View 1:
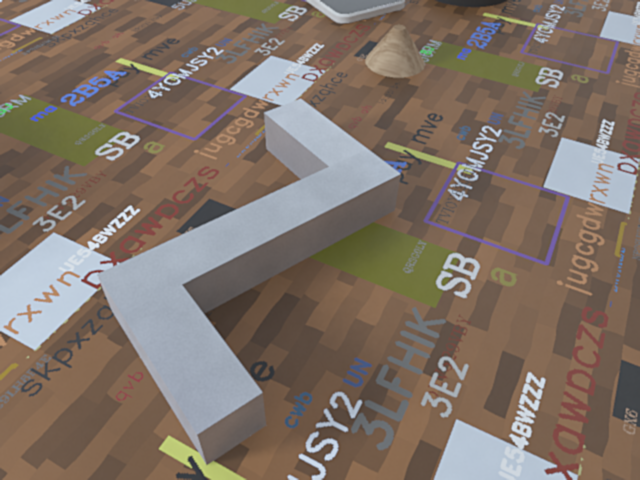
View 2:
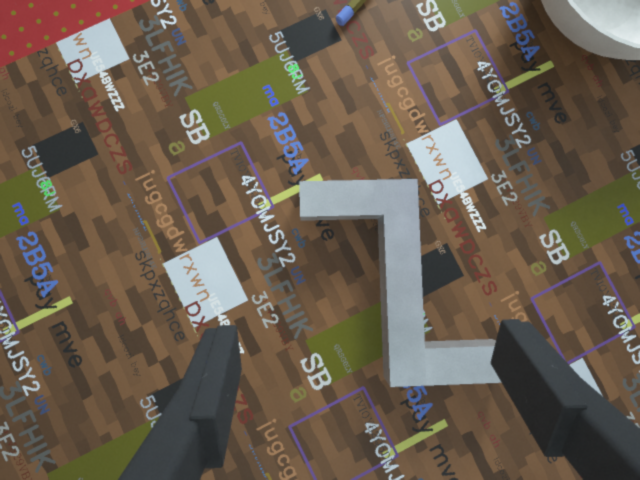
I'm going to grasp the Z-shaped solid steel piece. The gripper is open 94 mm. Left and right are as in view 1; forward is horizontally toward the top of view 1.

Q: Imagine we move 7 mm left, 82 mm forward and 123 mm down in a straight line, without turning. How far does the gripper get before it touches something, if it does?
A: All the way
